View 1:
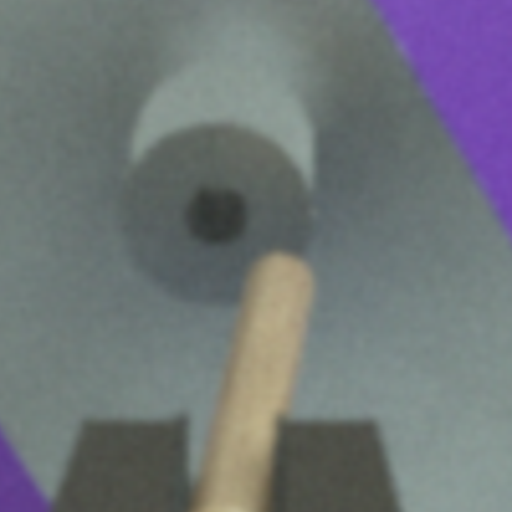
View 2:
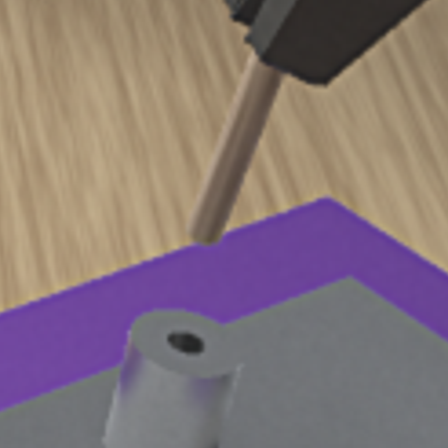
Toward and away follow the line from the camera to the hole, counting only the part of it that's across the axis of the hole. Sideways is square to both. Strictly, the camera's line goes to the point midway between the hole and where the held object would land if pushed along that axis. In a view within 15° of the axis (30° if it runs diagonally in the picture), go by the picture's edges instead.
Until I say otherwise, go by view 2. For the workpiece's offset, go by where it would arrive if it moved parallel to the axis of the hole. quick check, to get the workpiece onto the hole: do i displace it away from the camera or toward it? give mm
toward the camera, 5 mm
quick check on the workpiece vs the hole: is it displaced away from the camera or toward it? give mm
away from the camera, 5 mm
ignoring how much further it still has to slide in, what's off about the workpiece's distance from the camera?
it's too far
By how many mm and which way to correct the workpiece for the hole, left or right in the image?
2 mm right
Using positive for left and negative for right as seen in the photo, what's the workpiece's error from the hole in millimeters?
+2 mm
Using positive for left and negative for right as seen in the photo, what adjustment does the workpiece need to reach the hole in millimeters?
-2 mm
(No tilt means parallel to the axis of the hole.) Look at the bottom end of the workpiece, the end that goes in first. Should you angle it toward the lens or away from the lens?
toward
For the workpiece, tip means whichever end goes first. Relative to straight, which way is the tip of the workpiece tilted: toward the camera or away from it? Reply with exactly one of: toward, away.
away
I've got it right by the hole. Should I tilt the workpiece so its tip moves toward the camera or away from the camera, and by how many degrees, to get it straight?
Tip toward the camera, 2.6°
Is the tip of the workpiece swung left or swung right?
It's swung left.
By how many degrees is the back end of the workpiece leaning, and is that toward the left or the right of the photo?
5.3°, toward the right.
